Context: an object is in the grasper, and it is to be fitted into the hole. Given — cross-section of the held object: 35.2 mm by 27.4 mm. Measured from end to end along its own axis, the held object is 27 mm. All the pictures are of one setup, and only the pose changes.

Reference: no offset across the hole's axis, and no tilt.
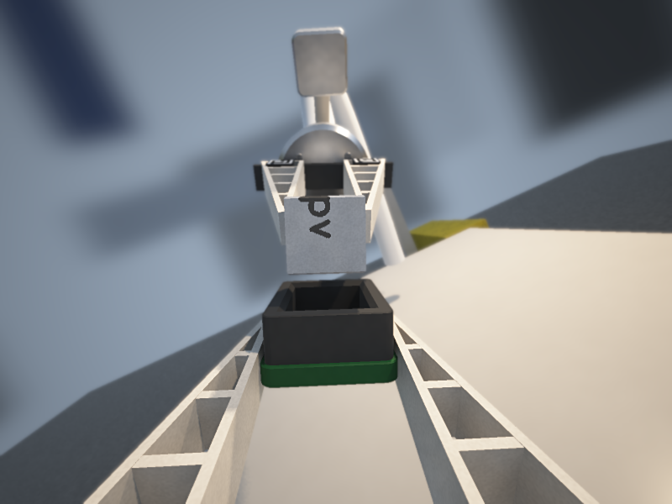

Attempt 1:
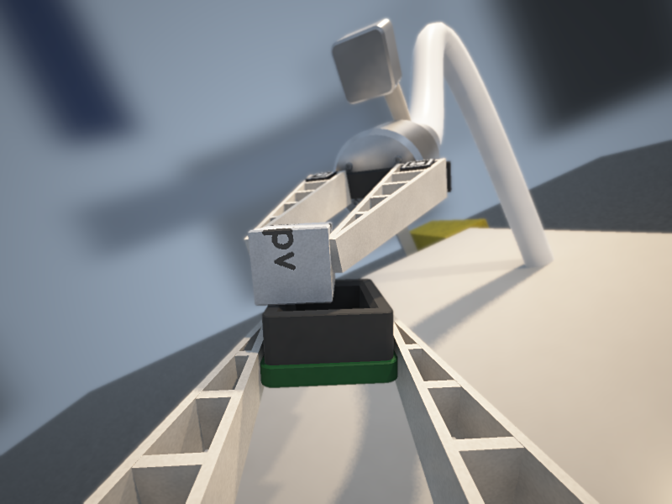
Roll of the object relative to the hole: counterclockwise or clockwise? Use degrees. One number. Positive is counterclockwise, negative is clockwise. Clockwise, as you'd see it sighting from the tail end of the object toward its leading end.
-3.8
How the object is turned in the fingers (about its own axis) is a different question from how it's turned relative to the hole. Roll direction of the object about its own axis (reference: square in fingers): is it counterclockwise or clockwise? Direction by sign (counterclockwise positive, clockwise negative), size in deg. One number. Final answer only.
+25.8
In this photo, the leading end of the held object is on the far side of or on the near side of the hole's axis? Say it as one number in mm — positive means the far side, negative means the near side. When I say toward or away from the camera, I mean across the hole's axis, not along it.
+1
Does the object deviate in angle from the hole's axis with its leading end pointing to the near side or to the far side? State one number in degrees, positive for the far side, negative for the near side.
+1.1
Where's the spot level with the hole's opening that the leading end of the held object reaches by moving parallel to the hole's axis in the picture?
(301, 293)
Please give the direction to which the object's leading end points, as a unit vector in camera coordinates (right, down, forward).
[0.06, 0.99, 0.15]

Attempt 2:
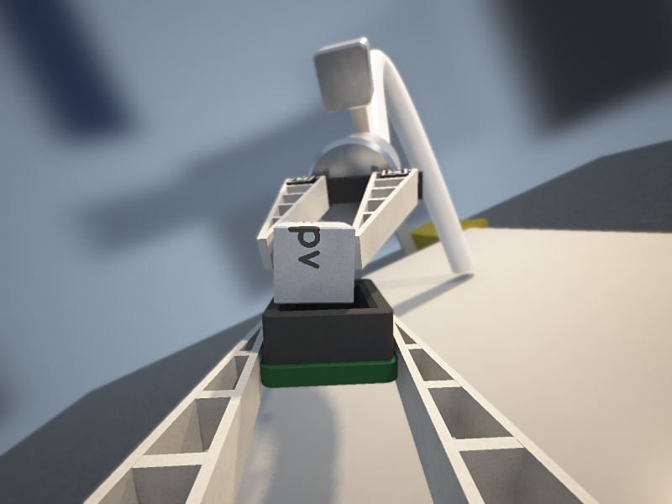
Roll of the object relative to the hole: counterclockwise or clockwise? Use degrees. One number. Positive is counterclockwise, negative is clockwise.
+2.4
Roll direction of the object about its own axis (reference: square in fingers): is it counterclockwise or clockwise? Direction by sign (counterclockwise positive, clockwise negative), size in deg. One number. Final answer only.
+17.5
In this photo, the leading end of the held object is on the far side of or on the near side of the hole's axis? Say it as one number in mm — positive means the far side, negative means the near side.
-1
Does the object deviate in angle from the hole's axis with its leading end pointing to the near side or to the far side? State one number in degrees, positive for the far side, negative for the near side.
+1.4
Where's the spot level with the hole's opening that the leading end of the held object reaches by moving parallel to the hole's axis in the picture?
(314, 294)
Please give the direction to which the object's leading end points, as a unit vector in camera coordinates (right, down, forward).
[-0.02, 0.99, 0.15]

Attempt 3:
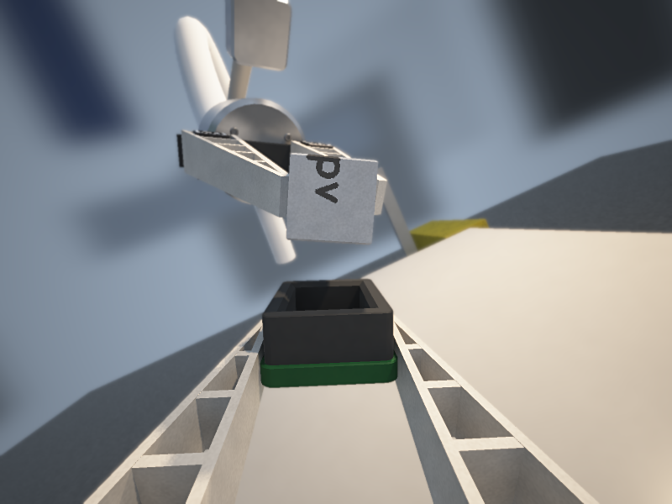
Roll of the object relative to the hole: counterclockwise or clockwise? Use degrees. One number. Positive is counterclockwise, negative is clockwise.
+3.5
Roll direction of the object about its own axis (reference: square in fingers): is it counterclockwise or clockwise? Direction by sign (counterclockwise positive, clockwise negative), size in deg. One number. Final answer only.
-22.7
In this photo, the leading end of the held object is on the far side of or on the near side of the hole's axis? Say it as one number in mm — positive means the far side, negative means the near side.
-7
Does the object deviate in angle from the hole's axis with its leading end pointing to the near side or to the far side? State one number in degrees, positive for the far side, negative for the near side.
-1.7
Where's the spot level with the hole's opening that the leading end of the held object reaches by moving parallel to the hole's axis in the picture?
(327, 298)
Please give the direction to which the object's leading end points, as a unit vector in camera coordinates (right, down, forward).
[-0.07, 0.99, 0.09]

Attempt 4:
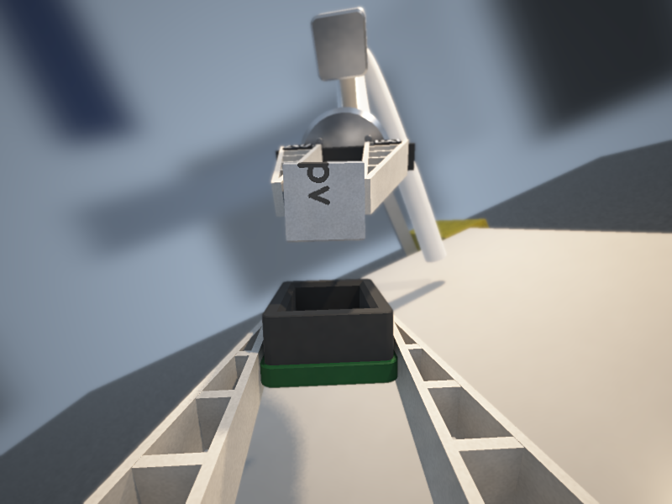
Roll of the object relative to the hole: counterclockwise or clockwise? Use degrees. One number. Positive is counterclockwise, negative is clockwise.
0.0
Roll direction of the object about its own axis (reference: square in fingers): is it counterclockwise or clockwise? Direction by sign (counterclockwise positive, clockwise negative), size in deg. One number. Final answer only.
+9.2
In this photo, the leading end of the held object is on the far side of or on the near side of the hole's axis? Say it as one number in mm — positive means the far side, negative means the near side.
+1
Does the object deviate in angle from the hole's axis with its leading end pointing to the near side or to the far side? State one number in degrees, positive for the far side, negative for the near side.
0.0
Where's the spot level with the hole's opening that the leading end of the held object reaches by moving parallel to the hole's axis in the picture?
(327, 292)
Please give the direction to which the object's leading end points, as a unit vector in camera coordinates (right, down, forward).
[0.02, 0.99, 0.12]

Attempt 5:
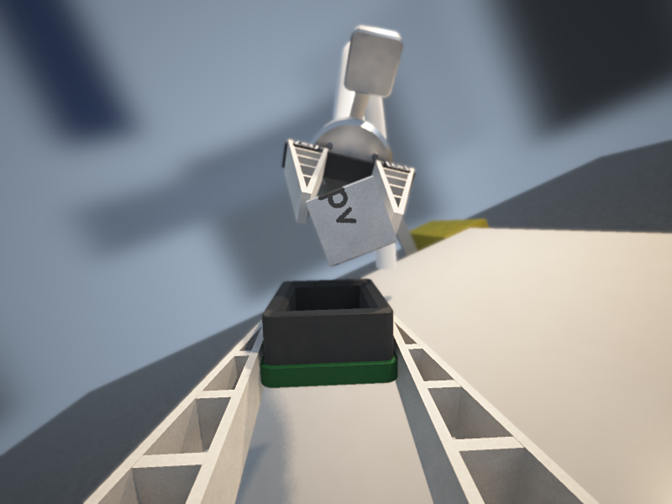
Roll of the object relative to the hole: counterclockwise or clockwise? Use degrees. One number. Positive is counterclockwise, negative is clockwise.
0.0
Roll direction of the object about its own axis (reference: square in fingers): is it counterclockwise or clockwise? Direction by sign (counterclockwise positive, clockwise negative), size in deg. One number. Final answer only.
-1.6
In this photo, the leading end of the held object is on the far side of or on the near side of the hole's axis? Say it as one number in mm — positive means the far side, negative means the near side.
+11
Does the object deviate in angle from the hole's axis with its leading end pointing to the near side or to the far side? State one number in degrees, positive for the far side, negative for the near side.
-1.6
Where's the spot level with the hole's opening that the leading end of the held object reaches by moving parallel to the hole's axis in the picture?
(360, 286)
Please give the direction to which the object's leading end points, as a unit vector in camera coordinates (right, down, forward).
[0.36, 0.93, 0.08]

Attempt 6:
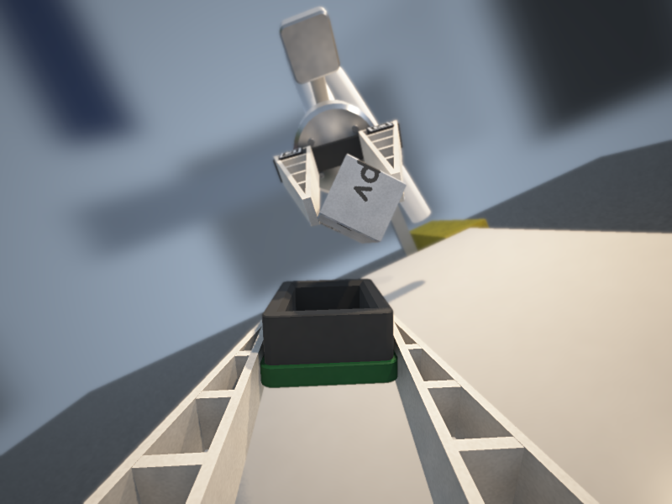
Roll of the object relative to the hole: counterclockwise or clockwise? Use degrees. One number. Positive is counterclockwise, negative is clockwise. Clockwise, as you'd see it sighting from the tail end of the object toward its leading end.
+3.0
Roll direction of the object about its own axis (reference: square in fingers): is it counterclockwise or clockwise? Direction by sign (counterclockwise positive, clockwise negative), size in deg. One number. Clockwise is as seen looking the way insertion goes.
+13.1
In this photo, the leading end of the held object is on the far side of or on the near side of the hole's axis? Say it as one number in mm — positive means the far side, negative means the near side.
+17
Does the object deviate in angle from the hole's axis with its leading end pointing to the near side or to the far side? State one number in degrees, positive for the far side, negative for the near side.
-9.2
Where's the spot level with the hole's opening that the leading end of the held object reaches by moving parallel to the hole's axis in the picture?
(344, 282)
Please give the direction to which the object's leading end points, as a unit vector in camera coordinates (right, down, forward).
[-0.42, 0.91, -0.03]

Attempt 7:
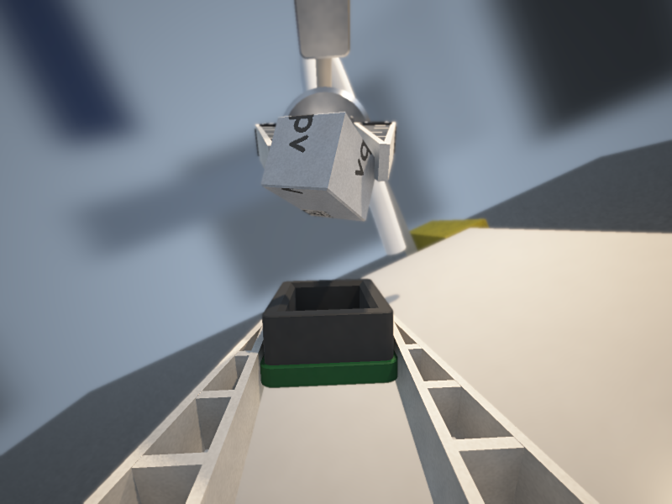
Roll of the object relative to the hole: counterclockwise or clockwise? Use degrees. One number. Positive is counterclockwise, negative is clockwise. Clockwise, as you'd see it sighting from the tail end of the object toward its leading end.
-29.4
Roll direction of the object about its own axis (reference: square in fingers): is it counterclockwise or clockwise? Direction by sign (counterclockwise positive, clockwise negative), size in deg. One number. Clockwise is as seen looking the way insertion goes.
-27.7
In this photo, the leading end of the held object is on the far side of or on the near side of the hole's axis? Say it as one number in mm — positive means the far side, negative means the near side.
-3
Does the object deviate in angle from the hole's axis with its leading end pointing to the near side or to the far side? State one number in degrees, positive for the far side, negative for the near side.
-12.8
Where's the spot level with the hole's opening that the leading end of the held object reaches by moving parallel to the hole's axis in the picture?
(320, 295)
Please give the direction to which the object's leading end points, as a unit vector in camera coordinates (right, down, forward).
[-0.22, 0.97, -0.11]
